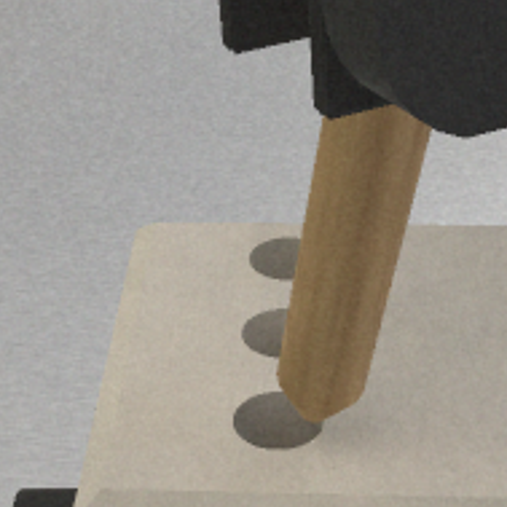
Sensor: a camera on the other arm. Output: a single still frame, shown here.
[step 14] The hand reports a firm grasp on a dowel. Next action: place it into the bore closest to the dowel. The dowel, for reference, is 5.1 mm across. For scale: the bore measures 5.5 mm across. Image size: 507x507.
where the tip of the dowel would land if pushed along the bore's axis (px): (313, 428)
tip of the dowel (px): (313, 410)
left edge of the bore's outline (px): (232, 419)

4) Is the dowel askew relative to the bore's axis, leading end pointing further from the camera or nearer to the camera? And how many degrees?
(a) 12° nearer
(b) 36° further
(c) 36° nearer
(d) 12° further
d

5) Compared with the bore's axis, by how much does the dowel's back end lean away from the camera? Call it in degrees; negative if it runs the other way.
-12
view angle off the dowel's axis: 40°
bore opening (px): (278, 420)
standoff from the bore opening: 1 mm

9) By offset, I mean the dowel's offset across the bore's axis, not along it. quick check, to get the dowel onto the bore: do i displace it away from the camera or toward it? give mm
away from the camera, 1 mm

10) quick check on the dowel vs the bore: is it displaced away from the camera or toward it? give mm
toward the camera, 1 mm
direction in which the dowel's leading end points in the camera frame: [-0.09, 0.65, 0.76]
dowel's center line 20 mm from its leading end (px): (370, 153)

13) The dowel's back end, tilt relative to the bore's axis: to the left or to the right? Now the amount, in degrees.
right, 7°
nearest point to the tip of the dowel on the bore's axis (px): (278, 402)
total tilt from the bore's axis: 14°
